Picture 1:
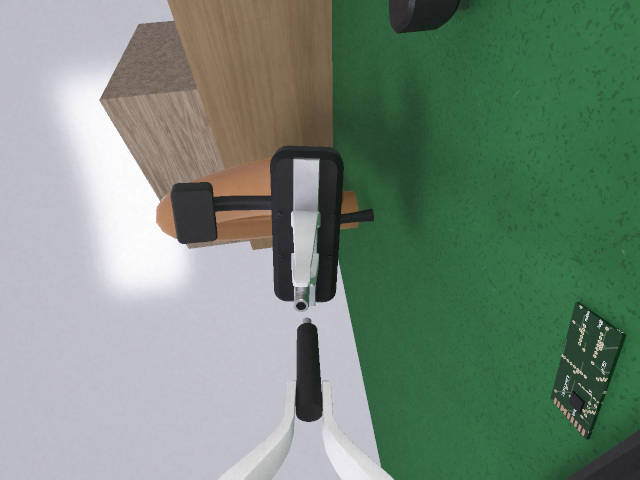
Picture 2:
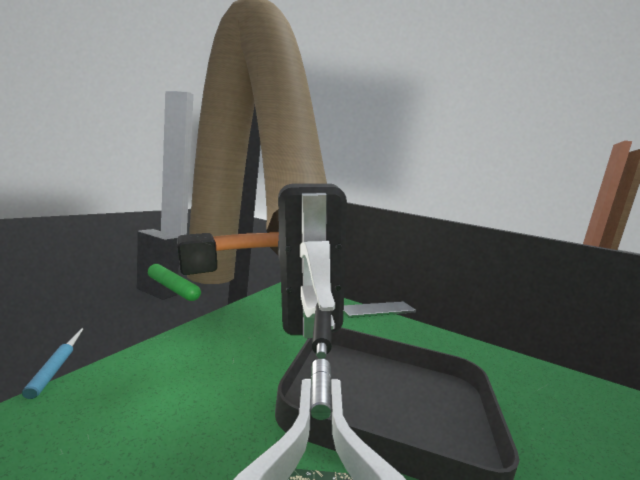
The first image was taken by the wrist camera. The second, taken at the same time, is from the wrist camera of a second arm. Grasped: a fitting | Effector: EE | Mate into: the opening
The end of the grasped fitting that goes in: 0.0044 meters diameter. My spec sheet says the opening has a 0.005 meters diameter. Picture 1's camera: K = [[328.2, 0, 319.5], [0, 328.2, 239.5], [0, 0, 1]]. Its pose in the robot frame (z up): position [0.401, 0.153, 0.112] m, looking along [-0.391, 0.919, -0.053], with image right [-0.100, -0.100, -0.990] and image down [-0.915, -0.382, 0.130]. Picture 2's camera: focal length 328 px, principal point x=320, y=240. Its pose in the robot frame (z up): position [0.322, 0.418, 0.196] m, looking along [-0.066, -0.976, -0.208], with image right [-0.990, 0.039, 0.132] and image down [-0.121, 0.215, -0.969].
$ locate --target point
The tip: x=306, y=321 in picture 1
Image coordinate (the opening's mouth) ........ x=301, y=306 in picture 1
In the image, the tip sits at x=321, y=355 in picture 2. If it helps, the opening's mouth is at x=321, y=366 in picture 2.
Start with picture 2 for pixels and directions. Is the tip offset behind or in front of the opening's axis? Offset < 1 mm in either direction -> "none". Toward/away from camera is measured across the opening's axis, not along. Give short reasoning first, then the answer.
Picture 2: tip at x=321, y=355, opening at x=321, y=366
Picture 1: tip at x=306, y=321, opening at x=301, y=306
Let g be the gap along the axis, d the offset away from picture 2's camera, and s the offset to the right in picture 2
s ≈ 0.0 mm
In picture 2 it looks 4.6 mm out along the axis: 0.62 g - 0.78 d = 4.6
In picture 1 it looks 3.3 mm across the axis (right is positive): 1.0 d + 0.05 s = 3.3
Solving: g = 11.6 mm, d = 3.3 mm
Final answer: behind
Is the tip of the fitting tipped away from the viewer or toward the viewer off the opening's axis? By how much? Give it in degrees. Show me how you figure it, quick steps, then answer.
Tip at x=321, y=355
30 mm back along its center line: x=322, y=322
If it were straight, that would be at x=321, y=320
The difference has a component of 2.3 px away from the viewer
At about 1.62 px/mm, that's 2.3 / 1.62 = 1.4 mm
Its tail end leans asin(1.4 / 30) = 3° that way, so its tip points toward the viewer
Final answer: 3° toward
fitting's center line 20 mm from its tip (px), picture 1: x=307, y=352
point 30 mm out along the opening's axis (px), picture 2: x=321, y=326
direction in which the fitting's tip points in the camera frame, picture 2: [-0.03, 0.26, -0.97]
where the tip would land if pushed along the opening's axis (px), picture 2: x=321, y=372
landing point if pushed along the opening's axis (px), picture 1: x=307, y=306
